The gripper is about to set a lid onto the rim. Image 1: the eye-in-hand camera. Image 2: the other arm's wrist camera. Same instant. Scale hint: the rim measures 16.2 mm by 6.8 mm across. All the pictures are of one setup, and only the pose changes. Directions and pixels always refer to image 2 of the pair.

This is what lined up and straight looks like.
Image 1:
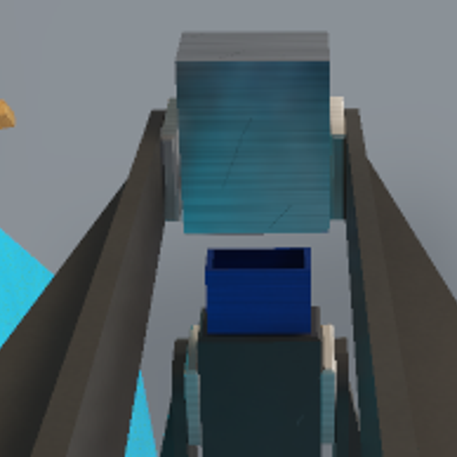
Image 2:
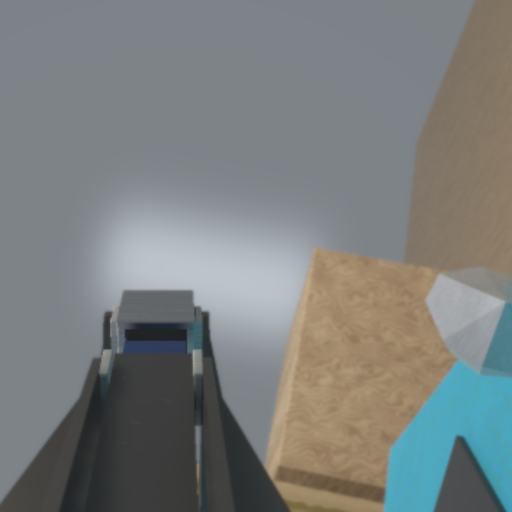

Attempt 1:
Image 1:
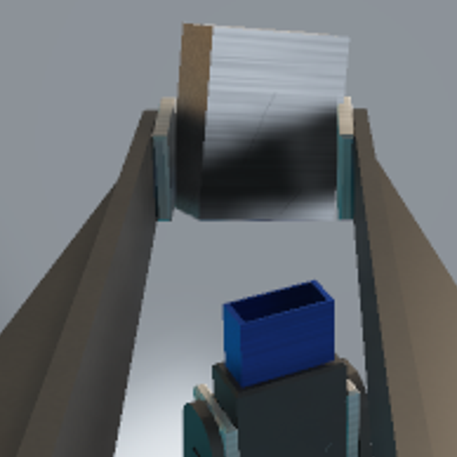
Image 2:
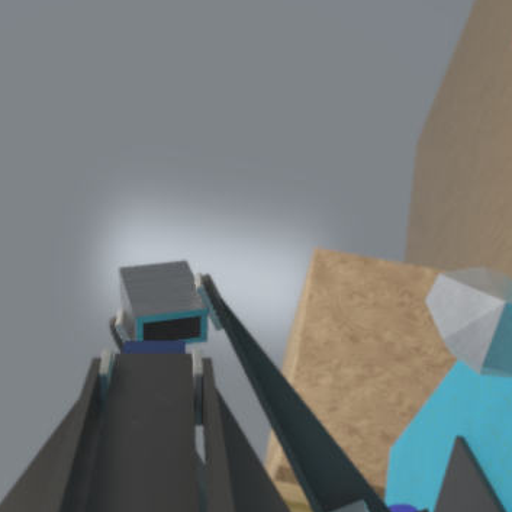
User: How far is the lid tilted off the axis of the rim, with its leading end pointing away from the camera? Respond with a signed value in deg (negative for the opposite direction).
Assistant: 14
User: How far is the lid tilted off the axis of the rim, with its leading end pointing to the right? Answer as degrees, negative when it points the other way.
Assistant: 14
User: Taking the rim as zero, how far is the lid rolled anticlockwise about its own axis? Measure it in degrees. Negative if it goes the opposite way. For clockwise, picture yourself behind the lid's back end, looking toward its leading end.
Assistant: -1
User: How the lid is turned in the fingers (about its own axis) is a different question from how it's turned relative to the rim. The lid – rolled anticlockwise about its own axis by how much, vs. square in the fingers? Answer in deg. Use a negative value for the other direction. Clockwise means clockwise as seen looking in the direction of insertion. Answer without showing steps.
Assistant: 26

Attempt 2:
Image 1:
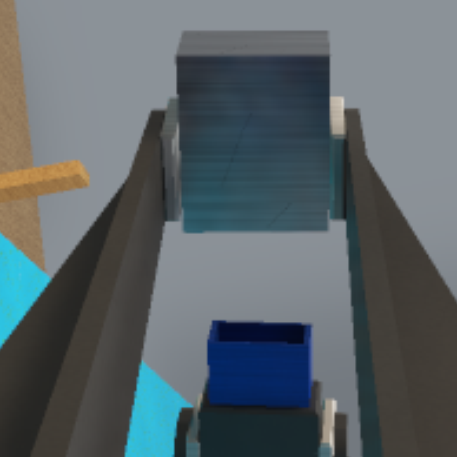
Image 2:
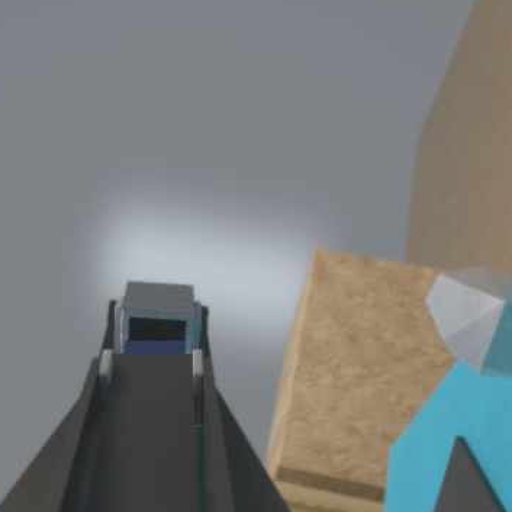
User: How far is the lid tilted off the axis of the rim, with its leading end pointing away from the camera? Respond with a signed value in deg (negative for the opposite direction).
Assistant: 0
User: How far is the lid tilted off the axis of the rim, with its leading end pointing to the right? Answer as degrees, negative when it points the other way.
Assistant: 0
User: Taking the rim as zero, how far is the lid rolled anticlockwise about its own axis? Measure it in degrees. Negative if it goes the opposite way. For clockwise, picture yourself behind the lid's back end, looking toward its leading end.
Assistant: 4
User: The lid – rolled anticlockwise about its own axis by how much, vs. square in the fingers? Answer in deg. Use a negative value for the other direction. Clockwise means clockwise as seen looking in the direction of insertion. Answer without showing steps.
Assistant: 0
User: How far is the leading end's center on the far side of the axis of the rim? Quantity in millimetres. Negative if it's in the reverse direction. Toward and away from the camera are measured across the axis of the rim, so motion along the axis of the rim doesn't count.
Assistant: 2

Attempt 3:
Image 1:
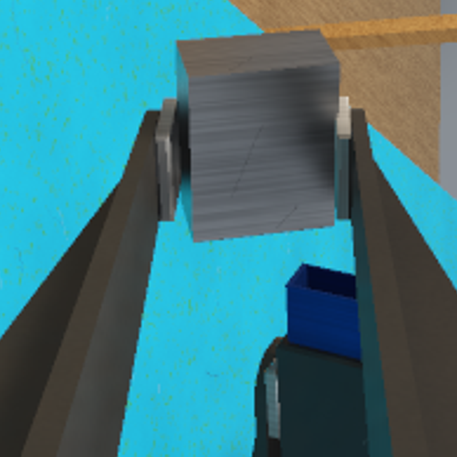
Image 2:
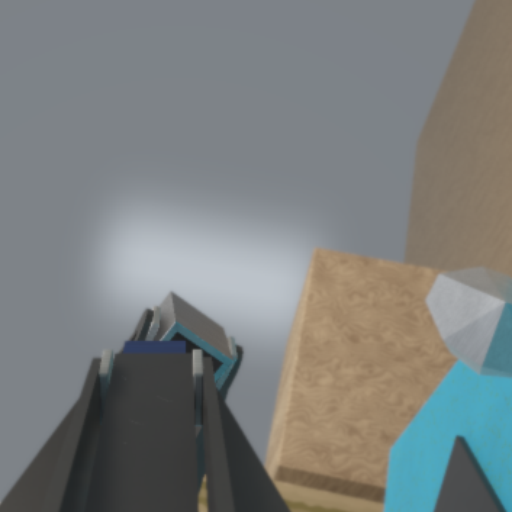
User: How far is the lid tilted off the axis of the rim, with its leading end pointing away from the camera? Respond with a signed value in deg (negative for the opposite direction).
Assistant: 0
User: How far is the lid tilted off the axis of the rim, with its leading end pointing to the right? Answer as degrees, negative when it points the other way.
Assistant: 3
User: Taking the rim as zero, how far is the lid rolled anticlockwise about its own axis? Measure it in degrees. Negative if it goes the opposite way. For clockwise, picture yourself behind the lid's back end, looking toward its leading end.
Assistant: 37
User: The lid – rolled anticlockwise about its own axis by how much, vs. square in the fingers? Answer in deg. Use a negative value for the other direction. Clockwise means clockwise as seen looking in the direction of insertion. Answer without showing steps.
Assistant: 13
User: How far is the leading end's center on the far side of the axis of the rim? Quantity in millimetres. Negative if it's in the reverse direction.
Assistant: 8

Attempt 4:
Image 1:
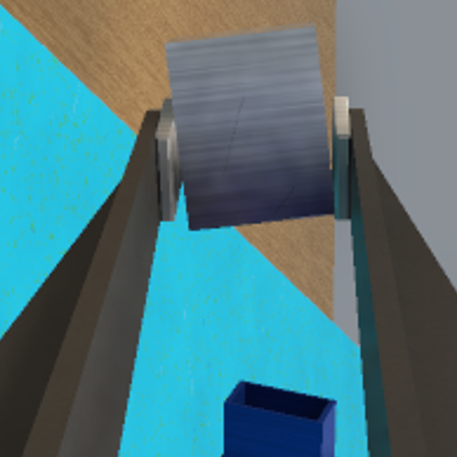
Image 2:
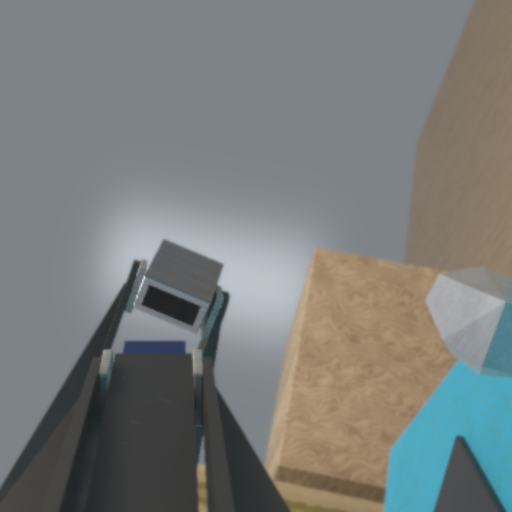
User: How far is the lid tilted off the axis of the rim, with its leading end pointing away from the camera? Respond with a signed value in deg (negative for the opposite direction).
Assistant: 10
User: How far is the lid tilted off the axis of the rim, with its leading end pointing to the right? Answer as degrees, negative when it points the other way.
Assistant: -11
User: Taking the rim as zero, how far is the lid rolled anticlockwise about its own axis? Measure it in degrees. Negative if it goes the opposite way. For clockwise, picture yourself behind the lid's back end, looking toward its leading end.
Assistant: 21
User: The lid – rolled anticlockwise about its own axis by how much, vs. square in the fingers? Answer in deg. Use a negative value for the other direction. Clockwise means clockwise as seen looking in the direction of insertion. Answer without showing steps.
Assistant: 1
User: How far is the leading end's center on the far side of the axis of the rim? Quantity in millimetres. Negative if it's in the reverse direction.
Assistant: -3

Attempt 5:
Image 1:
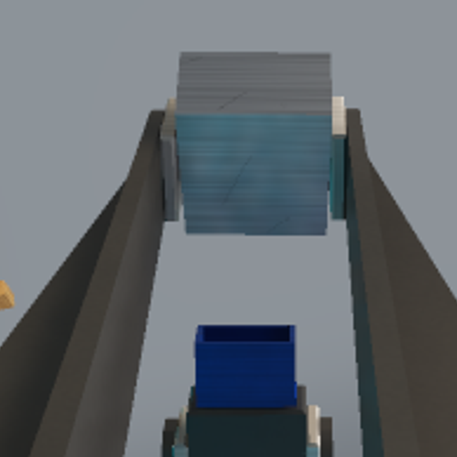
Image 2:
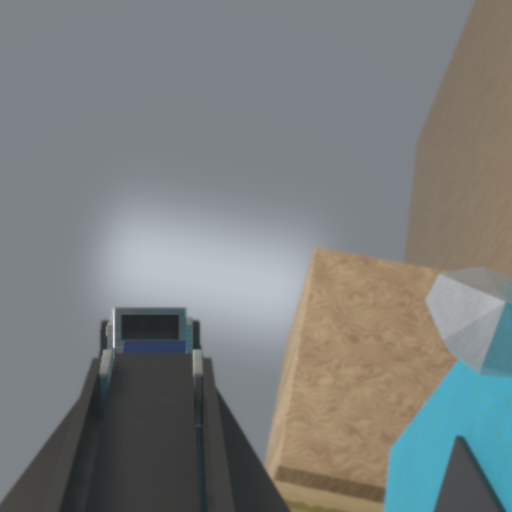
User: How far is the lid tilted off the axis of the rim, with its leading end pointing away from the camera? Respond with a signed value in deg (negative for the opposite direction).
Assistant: -32
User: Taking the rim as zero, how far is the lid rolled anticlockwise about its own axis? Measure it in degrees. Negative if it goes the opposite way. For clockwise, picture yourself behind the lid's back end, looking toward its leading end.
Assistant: 0
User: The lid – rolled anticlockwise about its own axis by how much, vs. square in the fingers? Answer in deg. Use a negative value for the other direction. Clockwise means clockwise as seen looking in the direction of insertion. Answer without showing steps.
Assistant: 0
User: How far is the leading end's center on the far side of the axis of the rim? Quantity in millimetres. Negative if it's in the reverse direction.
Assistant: 2
